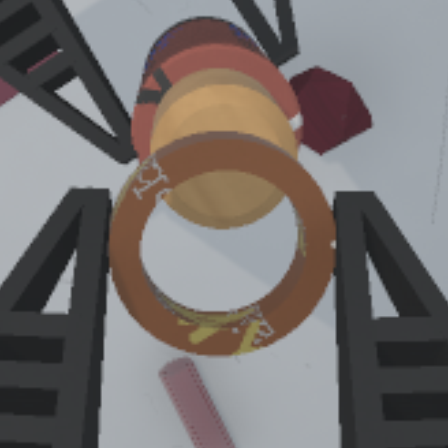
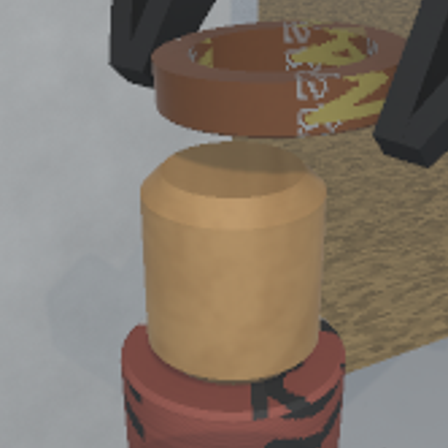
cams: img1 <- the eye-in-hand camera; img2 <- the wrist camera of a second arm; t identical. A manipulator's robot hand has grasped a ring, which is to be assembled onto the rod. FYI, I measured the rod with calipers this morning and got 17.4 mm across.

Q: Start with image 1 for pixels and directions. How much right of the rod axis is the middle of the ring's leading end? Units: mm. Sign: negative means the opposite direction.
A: -0.9

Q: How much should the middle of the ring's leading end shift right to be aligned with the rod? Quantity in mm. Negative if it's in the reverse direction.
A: 0.9

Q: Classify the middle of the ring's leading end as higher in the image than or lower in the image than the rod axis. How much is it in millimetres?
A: Lower, 7.7 mm

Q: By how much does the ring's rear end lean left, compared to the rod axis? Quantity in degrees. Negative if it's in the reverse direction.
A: -4

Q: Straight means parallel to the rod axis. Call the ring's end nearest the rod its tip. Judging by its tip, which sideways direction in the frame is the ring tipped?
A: Left
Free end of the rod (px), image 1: (224, 161)
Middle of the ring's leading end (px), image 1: (218, 237)
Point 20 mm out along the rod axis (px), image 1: (235, 207)
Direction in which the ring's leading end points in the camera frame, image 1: [-0.14, -0.12, 0.98]
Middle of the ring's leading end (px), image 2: (284, 97)
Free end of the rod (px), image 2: (233, 167)
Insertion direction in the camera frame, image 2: [0.00, 0.81, 0.58]
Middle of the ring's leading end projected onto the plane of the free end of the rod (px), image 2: (283, 144)
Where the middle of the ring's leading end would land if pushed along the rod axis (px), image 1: (217, 225)

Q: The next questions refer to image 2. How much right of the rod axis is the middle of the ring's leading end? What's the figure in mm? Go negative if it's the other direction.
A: 4.7
